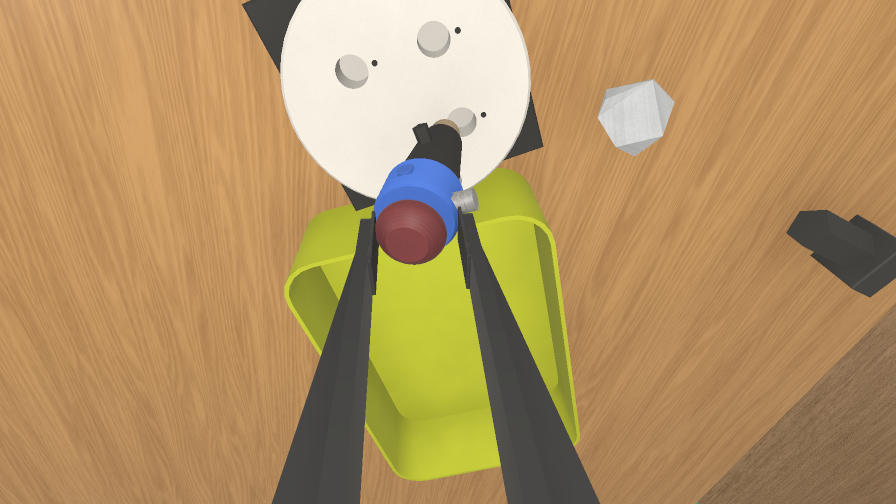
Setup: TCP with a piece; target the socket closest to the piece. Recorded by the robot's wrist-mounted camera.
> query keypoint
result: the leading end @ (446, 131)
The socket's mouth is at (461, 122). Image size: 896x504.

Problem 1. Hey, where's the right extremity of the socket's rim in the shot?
(476, 119)

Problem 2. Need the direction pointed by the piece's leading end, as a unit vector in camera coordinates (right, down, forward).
[0.13, -0.61, 0.78]

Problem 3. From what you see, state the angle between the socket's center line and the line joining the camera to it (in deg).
19.8

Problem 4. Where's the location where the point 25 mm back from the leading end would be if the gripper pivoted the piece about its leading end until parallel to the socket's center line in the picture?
(450, 159)

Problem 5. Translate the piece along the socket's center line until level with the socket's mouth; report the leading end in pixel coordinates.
(445, 127)

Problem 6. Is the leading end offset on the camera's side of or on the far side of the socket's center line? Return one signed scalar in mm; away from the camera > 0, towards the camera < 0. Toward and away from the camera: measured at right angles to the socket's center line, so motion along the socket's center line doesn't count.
+0.3

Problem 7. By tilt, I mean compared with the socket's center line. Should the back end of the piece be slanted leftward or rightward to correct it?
It should be slanted rightward.

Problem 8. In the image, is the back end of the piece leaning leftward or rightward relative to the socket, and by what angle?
Leftward, 11.5°
